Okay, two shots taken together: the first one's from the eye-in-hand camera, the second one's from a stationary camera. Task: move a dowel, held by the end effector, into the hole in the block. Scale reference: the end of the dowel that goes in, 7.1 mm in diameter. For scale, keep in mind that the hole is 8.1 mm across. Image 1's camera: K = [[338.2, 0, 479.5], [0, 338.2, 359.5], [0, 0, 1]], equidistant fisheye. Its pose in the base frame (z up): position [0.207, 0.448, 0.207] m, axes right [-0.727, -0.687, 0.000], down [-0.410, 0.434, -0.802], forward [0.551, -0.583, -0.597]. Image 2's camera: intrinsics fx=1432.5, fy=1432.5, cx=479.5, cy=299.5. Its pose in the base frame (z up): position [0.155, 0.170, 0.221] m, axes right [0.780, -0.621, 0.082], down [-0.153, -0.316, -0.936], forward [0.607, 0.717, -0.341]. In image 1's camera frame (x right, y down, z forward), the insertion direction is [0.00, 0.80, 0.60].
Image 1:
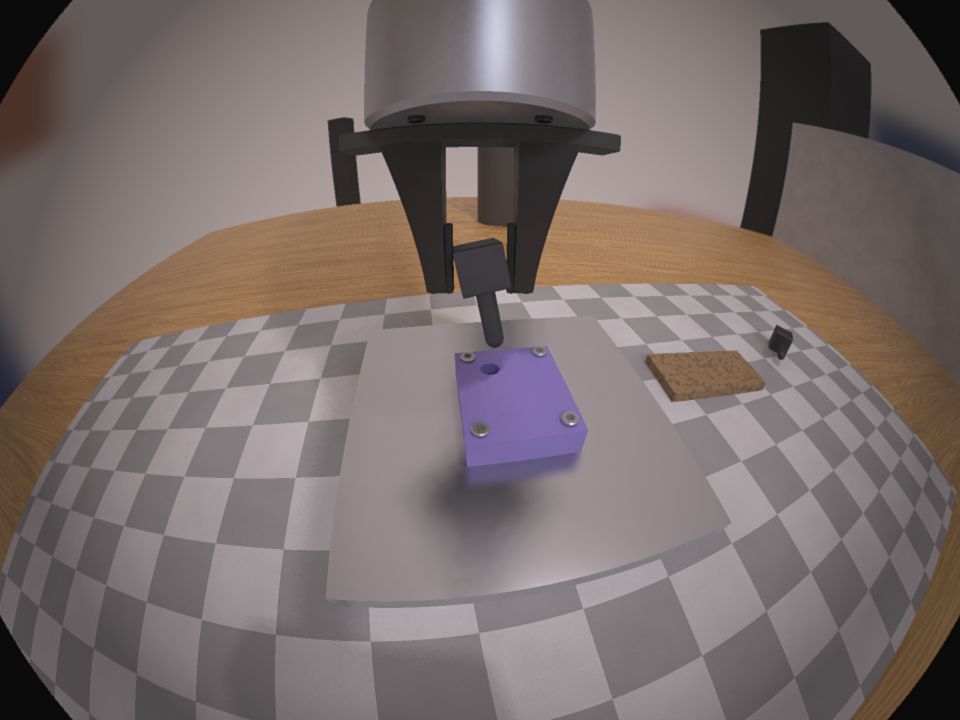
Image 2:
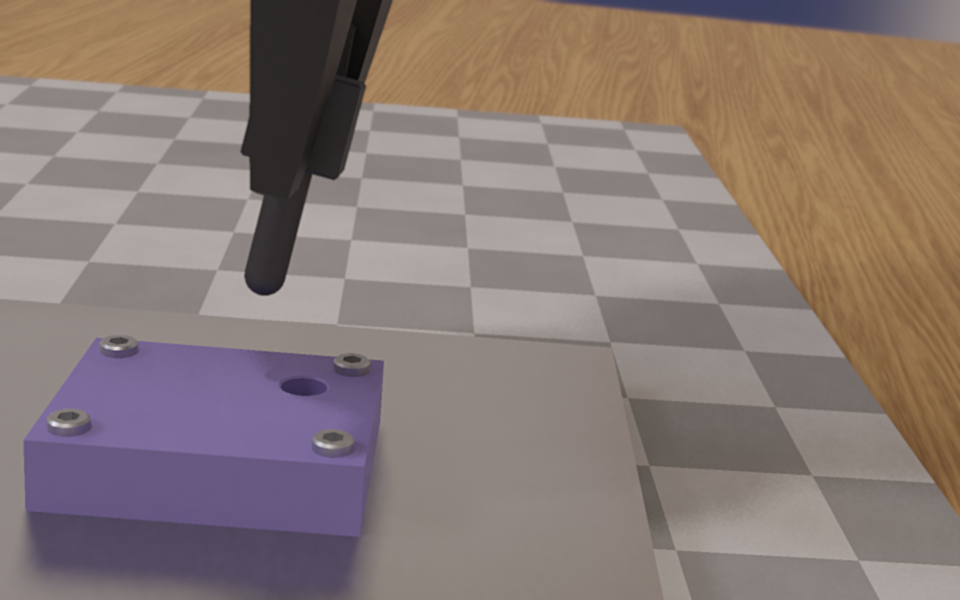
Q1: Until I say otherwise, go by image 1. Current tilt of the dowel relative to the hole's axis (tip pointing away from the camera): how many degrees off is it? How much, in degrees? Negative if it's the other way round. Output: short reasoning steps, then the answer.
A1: If it were straight, the dowel would be seen about 56° from end-on
It's seen about 65° from end-on
Its upper end leans 65 - 56 = 9° farther from the camera, so its tip points closer to the camera
=> -9

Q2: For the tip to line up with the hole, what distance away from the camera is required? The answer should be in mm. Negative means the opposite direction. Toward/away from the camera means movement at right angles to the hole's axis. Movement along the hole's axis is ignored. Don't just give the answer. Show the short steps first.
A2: Image 1: tip at [496, 346], hole at [490, 368]
Image 2: tip at [260, 294], hole at [304, 385]
Let g be the gap along the axis, d the offset away from image 1's camera, and s the offset to the right in image 1
s ≈ 2.2 mm
In image 1 it looks 8.1 mm out along the axis: 0.79 g + 0.62 d - 0.01 s = 8.1
In image 2 it looks -8.1 mm across the axis (right is positive): 0.96 d - 0.28 s = -8.1
Solving: g = 16.4 mm, d = -7.8 mm
=> +7.8

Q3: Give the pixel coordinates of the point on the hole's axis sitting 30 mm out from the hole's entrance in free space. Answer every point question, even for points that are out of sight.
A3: [491, 304]

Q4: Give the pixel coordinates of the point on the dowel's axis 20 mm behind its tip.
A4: [486, 296]

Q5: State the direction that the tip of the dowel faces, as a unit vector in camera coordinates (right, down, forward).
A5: [0.20, 0.87, 0.45]

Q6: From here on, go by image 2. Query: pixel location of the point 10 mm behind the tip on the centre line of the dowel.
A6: [274, 238]

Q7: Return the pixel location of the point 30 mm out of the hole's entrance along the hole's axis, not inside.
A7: [311, 221]

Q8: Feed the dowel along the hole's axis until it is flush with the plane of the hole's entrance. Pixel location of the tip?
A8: [257, 383]

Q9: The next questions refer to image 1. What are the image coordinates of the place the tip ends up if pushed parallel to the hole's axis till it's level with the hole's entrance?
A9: [495, 380]
